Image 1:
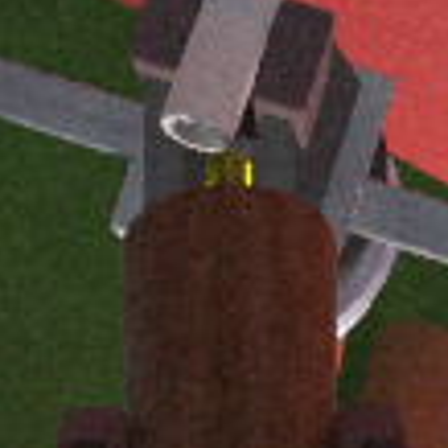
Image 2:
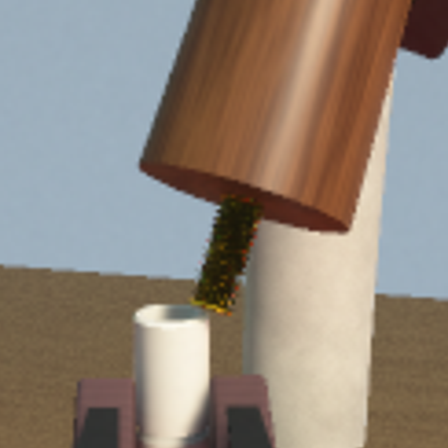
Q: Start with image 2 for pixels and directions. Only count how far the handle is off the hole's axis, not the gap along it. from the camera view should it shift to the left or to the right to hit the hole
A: to the left

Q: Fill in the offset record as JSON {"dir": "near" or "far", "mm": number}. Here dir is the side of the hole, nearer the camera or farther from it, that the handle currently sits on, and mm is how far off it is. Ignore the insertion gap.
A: {"dir": "near", "mm": 3}

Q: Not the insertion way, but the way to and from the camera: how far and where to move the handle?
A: 3 mm farther from the camera

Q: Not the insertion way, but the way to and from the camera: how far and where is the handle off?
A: 3 mm too close to the camera

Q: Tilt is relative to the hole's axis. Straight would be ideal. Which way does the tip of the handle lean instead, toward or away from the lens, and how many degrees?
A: Toward the lens, 18°

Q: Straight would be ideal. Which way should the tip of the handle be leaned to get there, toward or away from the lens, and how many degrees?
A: Away from the lens, 18°

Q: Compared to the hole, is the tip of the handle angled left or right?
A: Left.

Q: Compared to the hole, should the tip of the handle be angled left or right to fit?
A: Right.

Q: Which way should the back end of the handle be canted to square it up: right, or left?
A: It should be canted left.
